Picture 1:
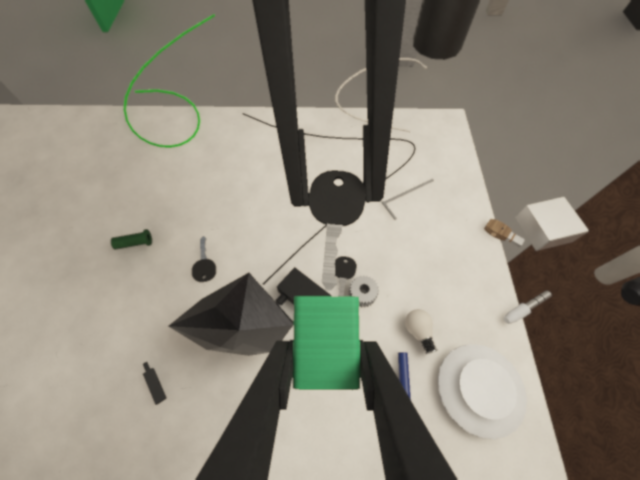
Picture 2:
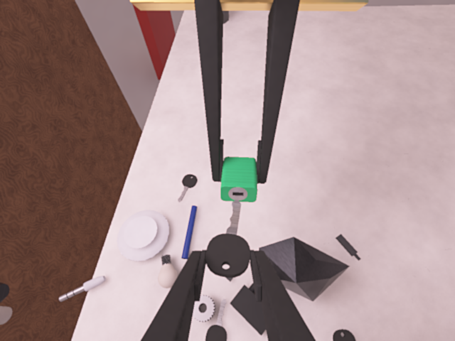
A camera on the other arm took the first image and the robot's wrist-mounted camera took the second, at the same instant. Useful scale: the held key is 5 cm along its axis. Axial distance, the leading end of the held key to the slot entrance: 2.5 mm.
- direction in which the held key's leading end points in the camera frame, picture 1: [-0.09, 0.98, -0.18]
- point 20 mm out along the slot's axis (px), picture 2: [237, 218]
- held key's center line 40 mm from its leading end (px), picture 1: [337, 193]

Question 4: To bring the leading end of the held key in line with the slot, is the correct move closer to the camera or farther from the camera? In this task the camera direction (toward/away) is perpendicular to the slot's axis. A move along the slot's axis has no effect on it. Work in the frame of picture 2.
closer

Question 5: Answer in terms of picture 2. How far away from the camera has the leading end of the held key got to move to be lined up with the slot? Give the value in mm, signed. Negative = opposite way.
-4
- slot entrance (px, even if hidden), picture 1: [327, 296]
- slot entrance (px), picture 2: [238, 193]
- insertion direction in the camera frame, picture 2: [0.06, -0.64, 0.76]
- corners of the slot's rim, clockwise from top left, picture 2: [232, 192], [243, 192], [243, 195], [232, 195]
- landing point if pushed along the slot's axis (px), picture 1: [328, 296]
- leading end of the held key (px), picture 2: [236, 201]
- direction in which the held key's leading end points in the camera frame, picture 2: [0.15, -0.64, 0.75]

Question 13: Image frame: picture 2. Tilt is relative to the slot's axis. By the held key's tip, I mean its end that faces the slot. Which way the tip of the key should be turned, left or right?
It should be turned to the left.

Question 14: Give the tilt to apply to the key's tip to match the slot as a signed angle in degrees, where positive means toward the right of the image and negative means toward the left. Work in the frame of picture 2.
-5°
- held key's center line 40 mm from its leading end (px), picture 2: [227, 257]
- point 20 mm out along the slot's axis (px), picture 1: [327, 244]

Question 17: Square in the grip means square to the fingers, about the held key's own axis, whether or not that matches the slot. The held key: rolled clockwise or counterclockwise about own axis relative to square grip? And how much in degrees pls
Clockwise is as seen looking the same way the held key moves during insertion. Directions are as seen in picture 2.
Can't tell exactly from this view: somewhere between 29° clockwise and 6° counterclockwise. A closer look or another angle would help.
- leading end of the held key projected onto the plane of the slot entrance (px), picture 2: [237, 198]
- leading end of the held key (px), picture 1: [328, 290]

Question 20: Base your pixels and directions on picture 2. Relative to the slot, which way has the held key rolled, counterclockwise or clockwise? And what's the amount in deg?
Hard to tell from this view: somewhere between 10° clockwise and 25° counterclockwise. A closer look or another angle would help.
